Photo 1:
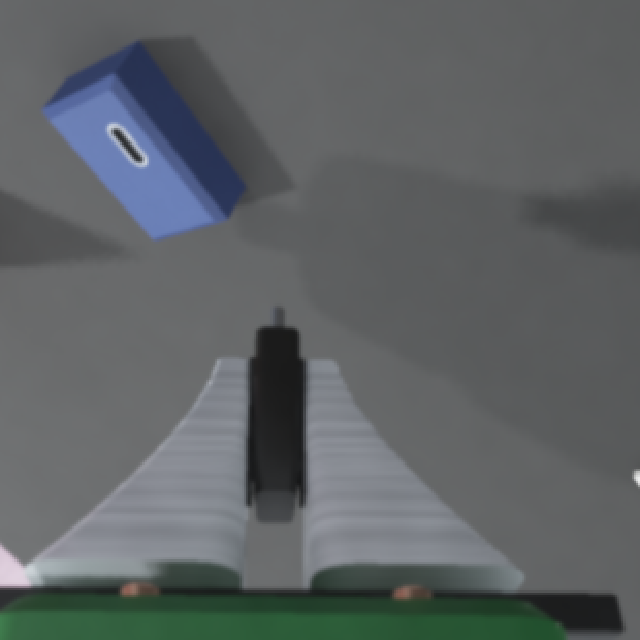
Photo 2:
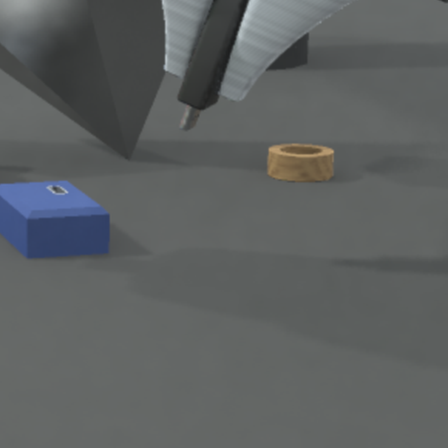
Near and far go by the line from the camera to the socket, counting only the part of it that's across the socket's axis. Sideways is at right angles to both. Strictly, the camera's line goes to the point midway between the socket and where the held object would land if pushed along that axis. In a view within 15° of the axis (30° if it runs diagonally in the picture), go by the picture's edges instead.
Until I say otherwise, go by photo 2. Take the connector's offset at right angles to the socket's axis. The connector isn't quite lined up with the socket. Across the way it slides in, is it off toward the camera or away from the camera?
toward
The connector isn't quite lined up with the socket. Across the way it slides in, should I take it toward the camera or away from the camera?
away
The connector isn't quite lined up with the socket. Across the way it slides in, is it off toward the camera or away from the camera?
toward
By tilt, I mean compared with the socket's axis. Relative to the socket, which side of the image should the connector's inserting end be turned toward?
Right
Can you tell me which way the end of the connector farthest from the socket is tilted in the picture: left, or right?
Right
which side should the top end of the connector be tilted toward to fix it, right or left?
left
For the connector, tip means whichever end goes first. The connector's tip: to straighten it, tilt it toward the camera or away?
Toward, by 5°.
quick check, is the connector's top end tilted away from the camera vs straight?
no
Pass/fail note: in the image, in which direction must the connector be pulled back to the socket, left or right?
Left
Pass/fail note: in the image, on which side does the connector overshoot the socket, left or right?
Right
